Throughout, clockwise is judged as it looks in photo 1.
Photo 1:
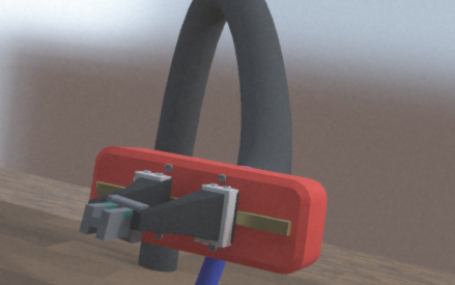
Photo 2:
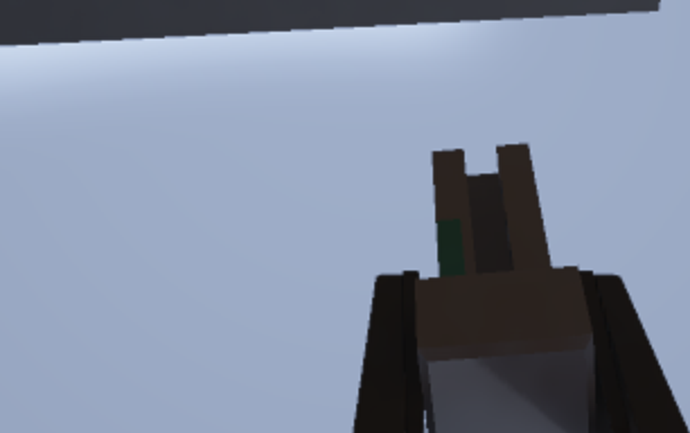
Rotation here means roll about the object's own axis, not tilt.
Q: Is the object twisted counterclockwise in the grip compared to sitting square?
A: no
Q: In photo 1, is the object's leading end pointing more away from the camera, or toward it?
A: toward
